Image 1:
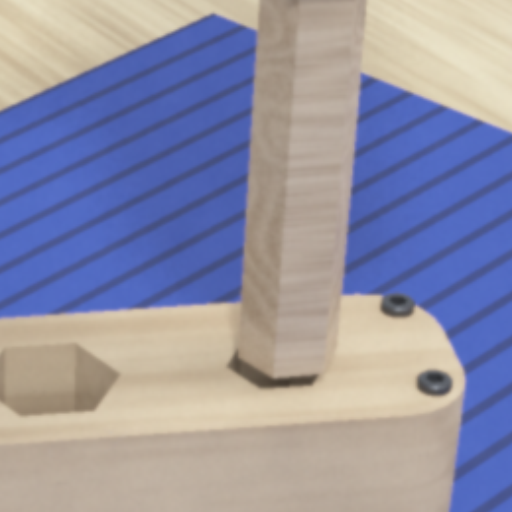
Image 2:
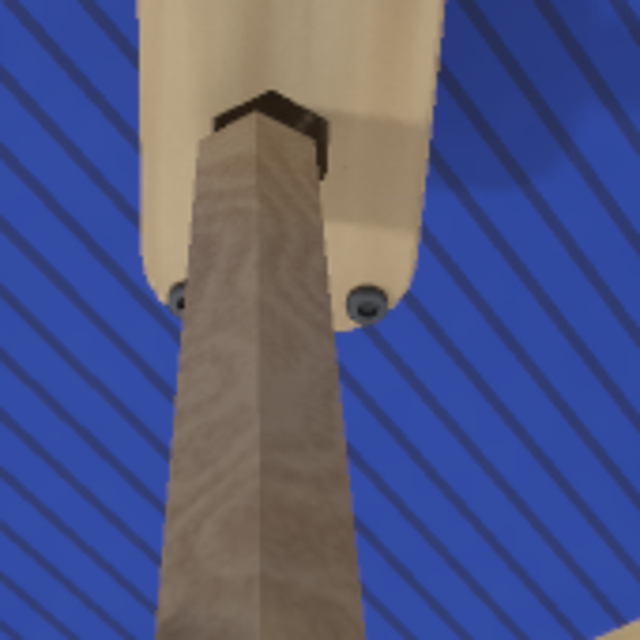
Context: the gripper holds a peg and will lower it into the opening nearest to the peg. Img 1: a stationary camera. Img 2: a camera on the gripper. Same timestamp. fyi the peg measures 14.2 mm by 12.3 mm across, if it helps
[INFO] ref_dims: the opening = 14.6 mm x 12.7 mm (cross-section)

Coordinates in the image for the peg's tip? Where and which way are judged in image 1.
[287, 352]
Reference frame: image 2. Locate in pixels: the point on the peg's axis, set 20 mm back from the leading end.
[257, 290]
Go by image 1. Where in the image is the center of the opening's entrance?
[277, 363]
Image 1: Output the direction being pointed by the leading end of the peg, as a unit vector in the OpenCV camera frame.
[0.01, 0.82, 0.58]
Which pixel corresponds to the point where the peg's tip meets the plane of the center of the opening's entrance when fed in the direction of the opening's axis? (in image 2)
[256, 156]
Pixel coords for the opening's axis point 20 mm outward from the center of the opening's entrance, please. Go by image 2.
[270, 263]
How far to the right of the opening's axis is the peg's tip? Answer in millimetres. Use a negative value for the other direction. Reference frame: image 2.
-1.4
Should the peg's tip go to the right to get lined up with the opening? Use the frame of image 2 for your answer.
yes
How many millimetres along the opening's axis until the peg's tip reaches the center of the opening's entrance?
2.6 mm
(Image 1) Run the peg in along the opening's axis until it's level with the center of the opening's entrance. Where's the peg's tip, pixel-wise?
[286, 368]
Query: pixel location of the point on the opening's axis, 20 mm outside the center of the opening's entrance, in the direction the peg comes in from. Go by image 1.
[286, 239]
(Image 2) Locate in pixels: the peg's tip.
[256, 169]
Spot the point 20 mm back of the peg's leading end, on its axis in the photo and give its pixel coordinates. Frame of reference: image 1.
[296, 226]
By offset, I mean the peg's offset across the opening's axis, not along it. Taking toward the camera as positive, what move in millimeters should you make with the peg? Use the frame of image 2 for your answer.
1.0 mm
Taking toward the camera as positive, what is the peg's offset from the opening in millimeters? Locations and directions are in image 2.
-1.0 mm
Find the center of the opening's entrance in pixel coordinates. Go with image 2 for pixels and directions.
[269, 148]
